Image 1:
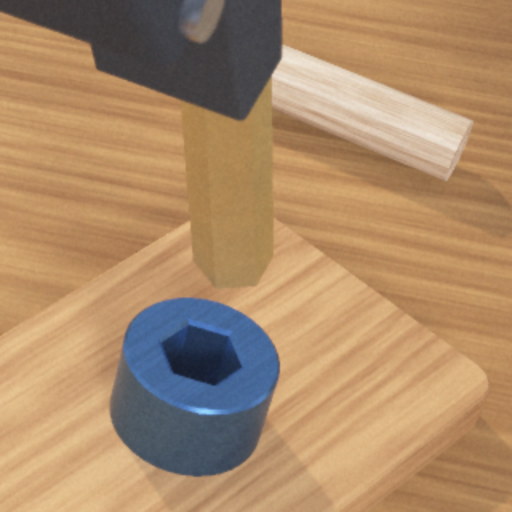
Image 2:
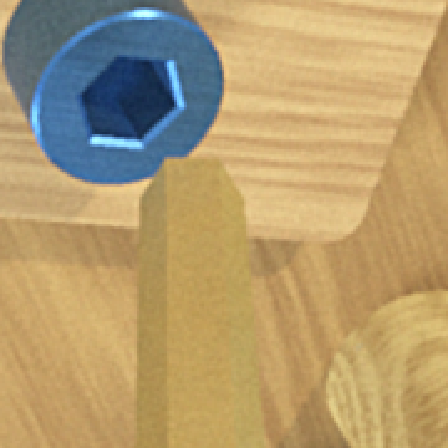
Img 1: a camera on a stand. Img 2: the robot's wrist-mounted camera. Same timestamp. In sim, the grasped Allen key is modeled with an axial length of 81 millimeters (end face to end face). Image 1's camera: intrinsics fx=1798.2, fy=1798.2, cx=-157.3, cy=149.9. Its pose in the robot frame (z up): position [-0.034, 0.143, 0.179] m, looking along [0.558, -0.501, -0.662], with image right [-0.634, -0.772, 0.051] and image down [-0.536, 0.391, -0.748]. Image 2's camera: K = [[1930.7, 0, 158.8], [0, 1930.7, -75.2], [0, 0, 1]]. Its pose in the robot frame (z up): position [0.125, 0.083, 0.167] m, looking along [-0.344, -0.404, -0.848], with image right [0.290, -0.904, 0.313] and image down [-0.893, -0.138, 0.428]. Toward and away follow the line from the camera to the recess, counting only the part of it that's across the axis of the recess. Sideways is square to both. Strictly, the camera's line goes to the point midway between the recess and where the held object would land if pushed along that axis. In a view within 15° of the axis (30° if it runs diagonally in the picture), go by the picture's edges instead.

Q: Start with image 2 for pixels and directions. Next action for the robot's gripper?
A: Tilt the grasped Allen key's back end 14° right and 13° farther from the camera, pivoting on its tip. Twist it 17° clockwise, as seen from its back end. Shift the grasped Allen key 0.08 cm closer to the camera. Then slide it straight in.
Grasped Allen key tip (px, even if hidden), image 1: (233, 260)
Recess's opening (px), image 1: (202, 352)
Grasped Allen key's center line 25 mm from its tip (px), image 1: (227, 134)
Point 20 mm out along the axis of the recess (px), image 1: (234, 233)
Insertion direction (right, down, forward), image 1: [-0.05, 0.75, 0.66]
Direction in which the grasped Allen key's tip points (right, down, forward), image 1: [0.20, 0.58, 0.79]
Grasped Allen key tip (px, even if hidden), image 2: (191, 195)
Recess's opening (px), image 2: (131, 102)
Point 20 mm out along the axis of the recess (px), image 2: (201, 220)
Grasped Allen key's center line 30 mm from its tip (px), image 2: (198, 400)
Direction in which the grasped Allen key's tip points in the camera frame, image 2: [0.00, -0.37, 0.93]
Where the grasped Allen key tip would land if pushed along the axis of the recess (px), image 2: (138, 105)
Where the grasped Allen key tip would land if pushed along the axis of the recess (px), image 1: (208, 350)

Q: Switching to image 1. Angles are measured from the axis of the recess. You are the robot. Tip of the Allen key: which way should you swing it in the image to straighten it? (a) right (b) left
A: b

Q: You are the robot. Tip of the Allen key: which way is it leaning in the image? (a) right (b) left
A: a
